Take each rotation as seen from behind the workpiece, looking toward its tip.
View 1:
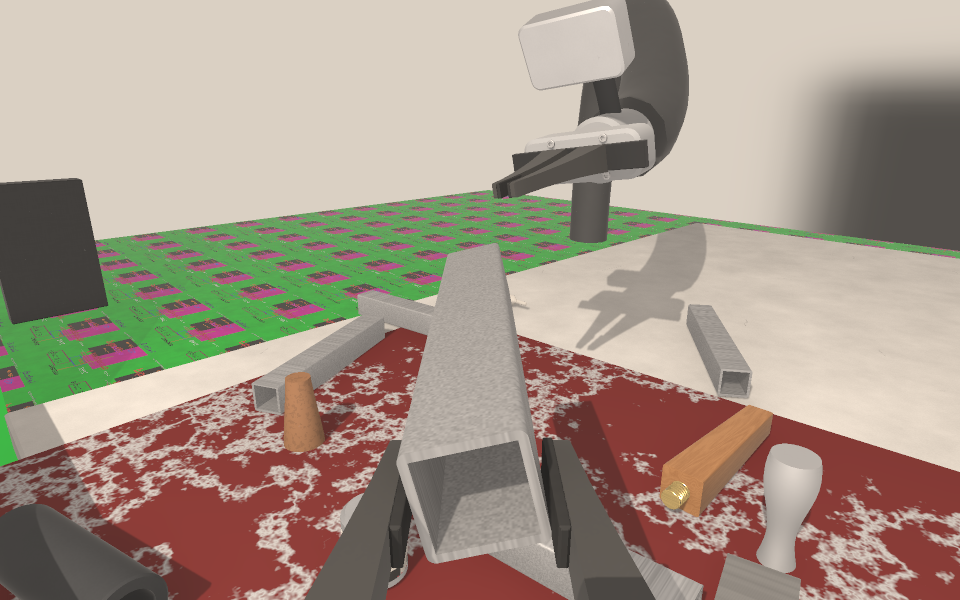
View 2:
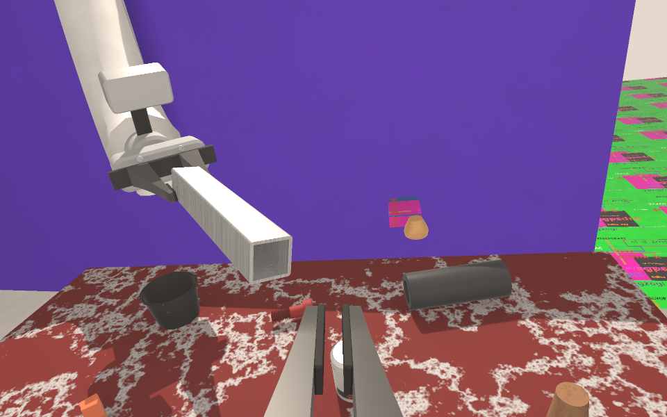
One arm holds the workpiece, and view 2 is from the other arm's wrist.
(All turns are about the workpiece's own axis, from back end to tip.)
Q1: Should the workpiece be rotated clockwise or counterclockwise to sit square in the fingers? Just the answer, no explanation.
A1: clockwise

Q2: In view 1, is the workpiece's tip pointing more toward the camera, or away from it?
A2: away

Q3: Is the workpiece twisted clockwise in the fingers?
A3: no
